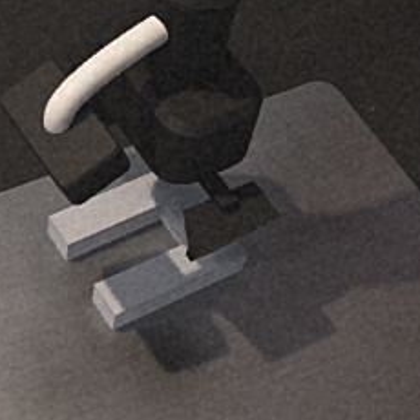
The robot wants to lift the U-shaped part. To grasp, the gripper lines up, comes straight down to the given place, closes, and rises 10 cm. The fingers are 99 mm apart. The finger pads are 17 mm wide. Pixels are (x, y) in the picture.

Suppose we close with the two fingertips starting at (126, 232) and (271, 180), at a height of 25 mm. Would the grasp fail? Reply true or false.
true
